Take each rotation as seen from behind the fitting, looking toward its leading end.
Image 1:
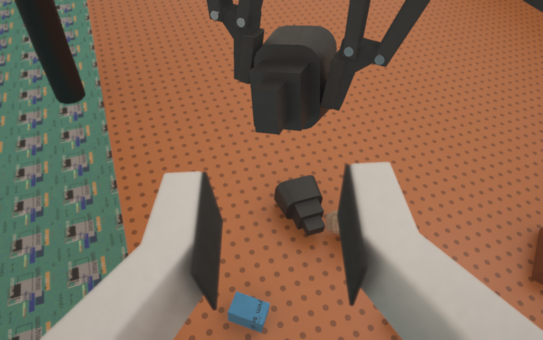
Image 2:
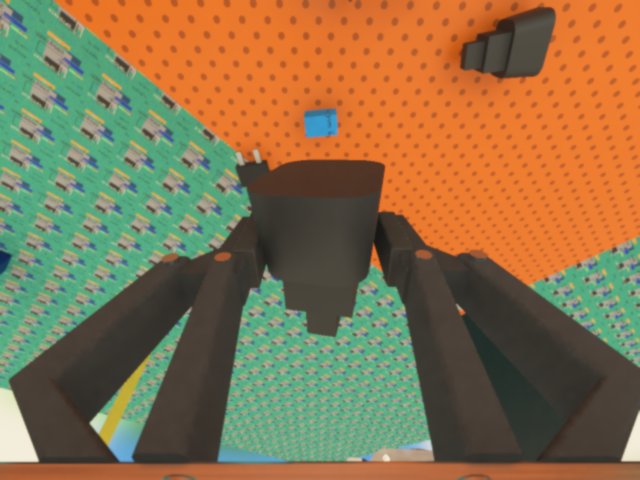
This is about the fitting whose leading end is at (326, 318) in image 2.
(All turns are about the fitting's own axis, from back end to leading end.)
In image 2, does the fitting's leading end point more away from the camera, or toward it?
Away

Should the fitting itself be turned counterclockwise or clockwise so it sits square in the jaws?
Counterclockwise

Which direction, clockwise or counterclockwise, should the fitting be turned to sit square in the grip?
Counterclockwise
